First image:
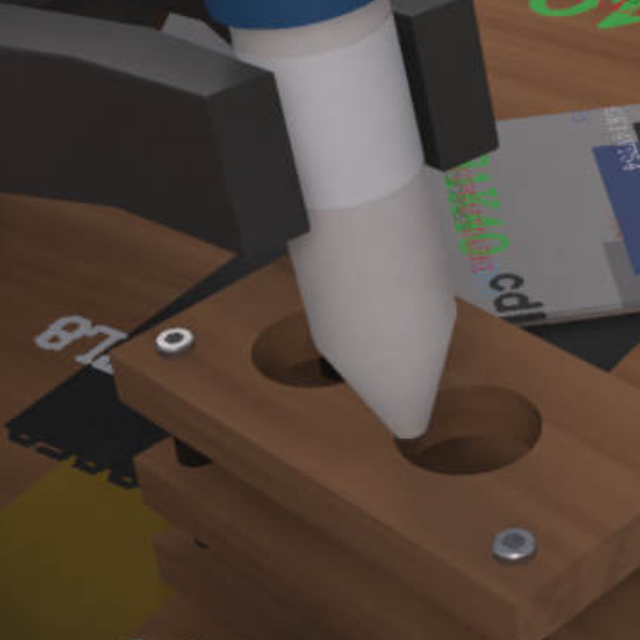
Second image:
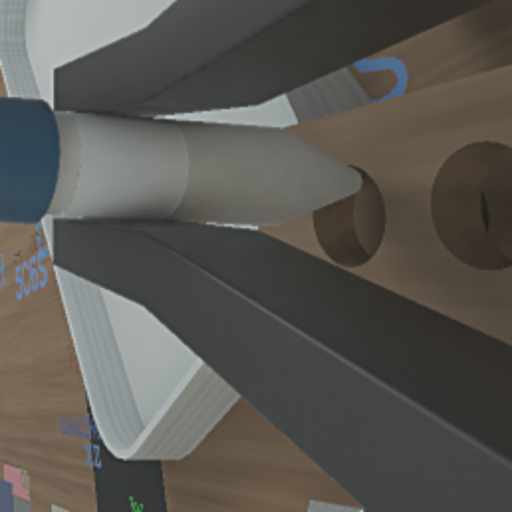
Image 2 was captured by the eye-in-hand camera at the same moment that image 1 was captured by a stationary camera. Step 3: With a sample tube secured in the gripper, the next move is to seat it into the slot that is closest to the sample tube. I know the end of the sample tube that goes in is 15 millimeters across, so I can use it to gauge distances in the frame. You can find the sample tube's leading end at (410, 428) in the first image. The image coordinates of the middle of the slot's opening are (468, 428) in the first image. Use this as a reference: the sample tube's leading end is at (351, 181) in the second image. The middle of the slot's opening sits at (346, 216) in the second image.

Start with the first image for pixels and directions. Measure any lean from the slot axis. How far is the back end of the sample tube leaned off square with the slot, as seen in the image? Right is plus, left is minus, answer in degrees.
-6°
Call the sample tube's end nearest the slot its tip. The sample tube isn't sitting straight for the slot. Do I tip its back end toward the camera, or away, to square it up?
Toward
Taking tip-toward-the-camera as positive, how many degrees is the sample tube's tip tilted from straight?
3 degrees
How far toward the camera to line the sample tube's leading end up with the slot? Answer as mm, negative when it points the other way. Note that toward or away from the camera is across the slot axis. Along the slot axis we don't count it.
0
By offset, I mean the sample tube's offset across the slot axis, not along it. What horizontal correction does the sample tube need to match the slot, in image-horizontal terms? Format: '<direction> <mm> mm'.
right 6 mm
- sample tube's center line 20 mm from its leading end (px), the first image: (371, 268)
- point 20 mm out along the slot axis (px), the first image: (451, 271)
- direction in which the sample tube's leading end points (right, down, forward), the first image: [0.14, 0.81, 0.56]
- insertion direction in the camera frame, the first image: [0.04, 0.80, 0.60]
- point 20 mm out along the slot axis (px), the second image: (220, 215)
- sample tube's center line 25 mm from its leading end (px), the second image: (198, 172)
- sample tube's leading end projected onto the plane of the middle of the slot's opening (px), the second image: (360, 181)
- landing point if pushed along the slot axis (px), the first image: (411, 437)
